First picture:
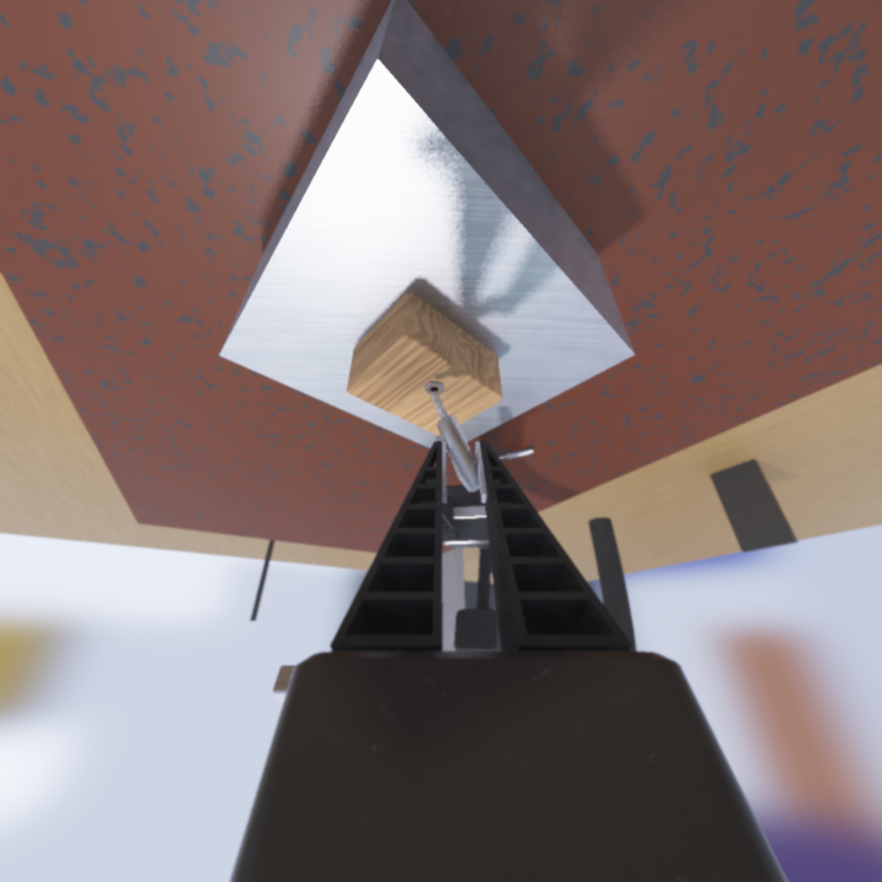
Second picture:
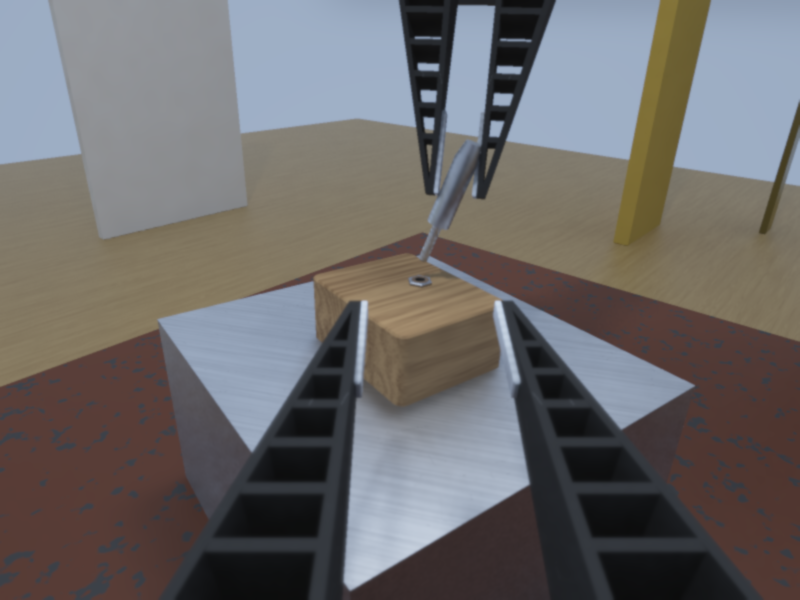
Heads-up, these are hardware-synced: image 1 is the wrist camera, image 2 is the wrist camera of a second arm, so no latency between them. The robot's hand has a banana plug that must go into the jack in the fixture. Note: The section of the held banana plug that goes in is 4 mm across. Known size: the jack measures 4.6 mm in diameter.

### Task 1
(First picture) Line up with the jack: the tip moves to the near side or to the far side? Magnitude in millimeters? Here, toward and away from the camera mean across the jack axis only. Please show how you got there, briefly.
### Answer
The first picture: tip at (433, 393), jack at (434, 389)
The second picture: tip at (422, 260), jack at (420, 279)
Let g be the gap along the axis, d the offset away from the first picture's camera, and s the offset to the right in the first picture
s ≈ -0.3 mm
In the first picture it looks 1.9 mm out along the axis: 0.78 g + 0.63 d = 1.9
In the second picture it looks 8.5 mm out along the axis: 0.92 g - 0.39 d - 0.07 s = 8.5
Solving: g = 6.9 mm, d = -5.5 mm
Answer: far side, 5.5 mm
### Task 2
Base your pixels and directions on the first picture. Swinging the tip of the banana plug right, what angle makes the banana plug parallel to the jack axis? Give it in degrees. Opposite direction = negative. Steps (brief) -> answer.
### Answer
Tip at (433, 393)
50 mm back along its center line: (472, 480)
If it were straight, that would be at (432, 486)
The difference has a component of 39.5 px right
At about 2.34 px/mm, that's 39.5 / 2.34 = 16.9 mm
Its back end leans asin(16.9 / 50) = 20° that way, so its tip points left
Answer: +20
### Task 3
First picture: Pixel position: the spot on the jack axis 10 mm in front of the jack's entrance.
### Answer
(434, 404)
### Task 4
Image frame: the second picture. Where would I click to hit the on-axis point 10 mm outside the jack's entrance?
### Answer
(421, 257)
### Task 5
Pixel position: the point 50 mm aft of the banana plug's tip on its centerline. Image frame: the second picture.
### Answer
(469, 152)
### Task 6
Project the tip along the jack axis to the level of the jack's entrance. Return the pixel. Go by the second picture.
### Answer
(421, 274)
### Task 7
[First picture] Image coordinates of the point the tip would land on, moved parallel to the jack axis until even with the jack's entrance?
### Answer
(433, 382)
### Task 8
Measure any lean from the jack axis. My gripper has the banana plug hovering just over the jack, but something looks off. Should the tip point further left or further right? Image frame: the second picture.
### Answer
Further right.
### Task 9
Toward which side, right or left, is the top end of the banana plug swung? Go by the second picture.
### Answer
right
